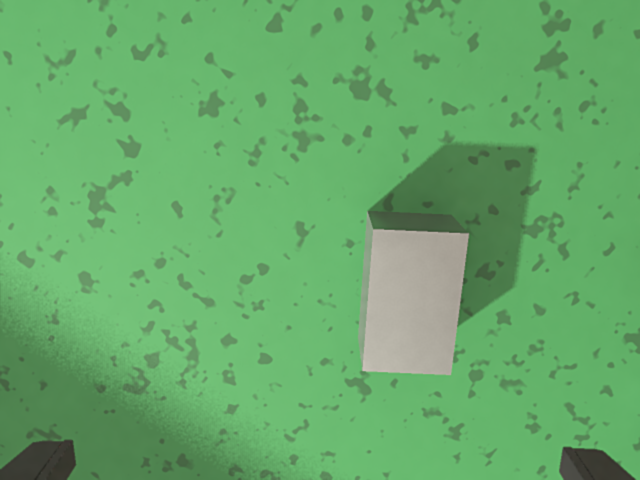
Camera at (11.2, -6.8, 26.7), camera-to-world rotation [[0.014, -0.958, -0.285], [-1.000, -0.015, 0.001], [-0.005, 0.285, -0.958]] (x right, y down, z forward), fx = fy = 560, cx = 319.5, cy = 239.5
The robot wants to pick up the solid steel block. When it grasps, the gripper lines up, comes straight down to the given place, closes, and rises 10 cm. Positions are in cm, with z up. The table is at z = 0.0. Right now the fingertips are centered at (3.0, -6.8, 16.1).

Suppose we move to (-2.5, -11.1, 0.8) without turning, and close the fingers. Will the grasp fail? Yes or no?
Yes
